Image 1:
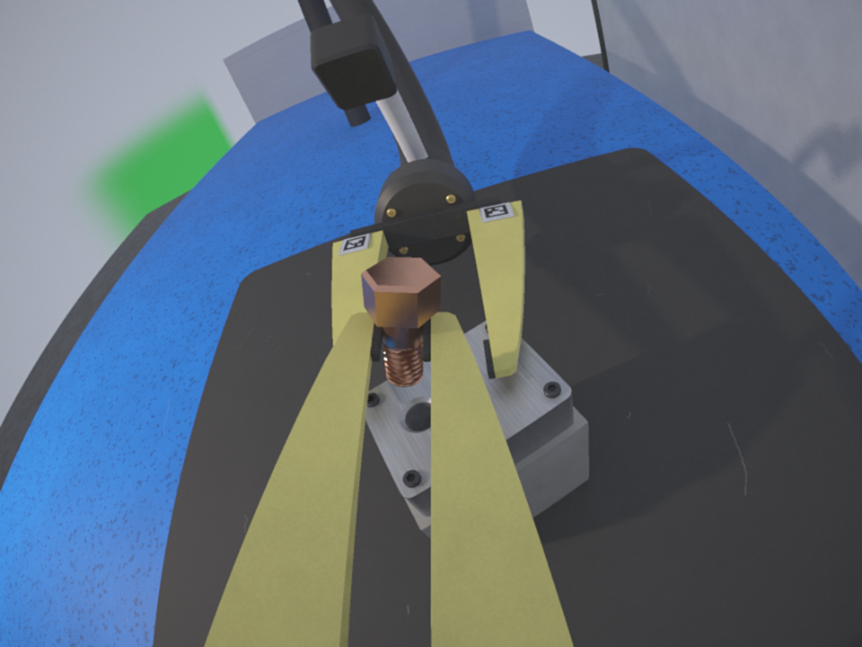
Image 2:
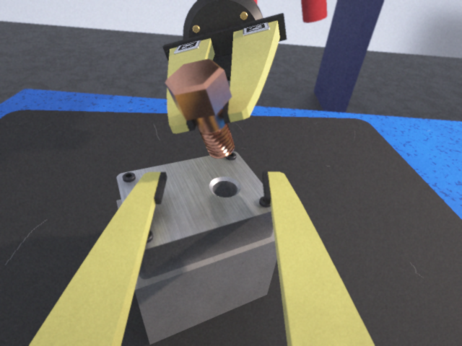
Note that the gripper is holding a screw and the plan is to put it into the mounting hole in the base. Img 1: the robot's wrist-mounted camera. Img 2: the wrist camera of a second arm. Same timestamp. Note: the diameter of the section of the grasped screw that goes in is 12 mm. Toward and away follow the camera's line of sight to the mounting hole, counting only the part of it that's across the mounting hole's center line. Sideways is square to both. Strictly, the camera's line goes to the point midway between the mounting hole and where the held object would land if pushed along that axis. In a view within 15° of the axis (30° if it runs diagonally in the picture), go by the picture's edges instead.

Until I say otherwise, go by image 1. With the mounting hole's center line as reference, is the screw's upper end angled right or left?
right
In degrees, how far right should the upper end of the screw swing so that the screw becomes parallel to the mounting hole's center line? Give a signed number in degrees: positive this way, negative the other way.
-21
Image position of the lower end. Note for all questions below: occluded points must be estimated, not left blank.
[404, 375]
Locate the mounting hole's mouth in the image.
[419, 414]
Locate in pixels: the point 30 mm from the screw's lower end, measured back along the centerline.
[401, 292]
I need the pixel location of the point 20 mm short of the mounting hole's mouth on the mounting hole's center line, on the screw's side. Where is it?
[399, 381]
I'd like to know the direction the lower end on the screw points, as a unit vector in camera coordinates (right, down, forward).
[0.00, 0.83, 0.55]
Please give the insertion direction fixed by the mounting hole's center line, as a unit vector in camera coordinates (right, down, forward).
[0.31, 0.69, 0.66]
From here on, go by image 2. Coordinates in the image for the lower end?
[221, 149]
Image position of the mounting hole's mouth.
[225, 186]
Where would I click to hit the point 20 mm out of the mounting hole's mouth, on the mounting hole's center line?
[227, 152]
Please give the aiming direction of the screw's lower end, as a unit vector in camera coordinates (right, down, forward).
[0.24, 0.64, 0.73]
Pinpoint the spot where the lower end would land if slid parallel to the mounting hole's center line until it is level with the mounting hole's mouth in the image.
[219, 187]
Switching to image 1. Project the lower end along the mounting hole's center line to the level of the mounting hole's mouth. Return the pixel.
[426, 411]
